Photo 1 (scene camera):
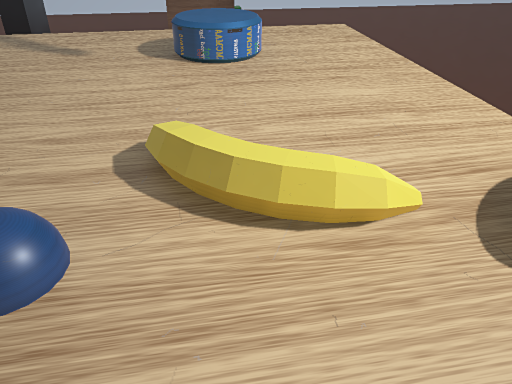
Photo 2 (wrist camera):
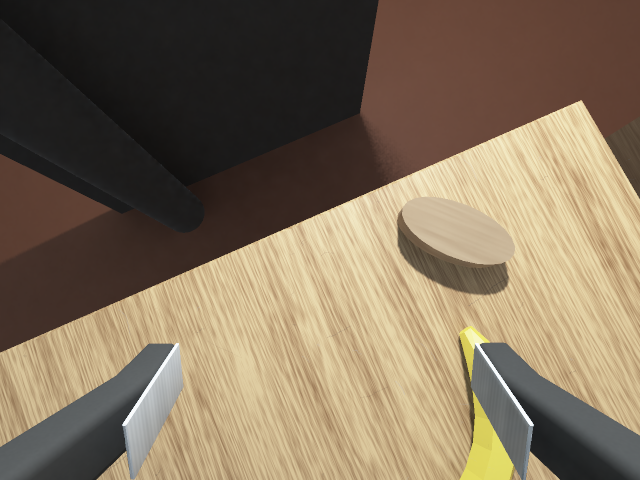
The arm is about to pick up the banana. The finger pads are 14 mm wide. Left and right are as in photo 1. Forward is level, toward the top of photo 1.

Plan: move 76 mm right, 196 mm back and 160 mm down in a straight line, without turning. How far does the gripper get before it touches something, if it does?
All the way
